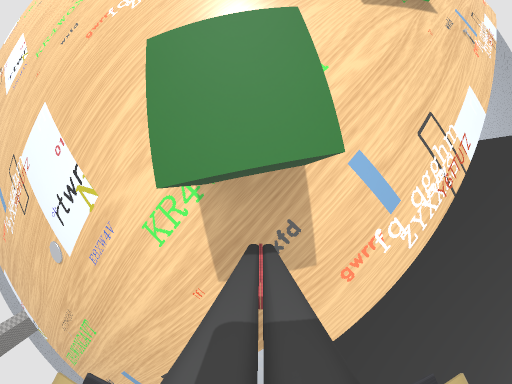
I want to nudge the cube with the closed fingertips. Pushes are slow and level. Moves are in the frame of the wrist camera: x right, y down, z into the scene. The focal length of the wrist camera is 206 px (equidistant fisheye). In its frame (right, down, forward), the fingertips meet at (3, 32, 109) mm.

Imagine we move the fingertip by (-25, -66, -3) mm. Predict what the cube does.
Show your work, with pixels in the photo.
The push goes from (260, 250) to (215, 128).
In the photo, it goes mostly up.
The center of mass is at (240, 108). Projected to the push's height, it's at (243, 120).
The push's line passes left of the center of mass.
Pushing up, left of the center of mass, turns it clockwise.
Answer: It slides, and turns clockwise by about 30° (seen from above).
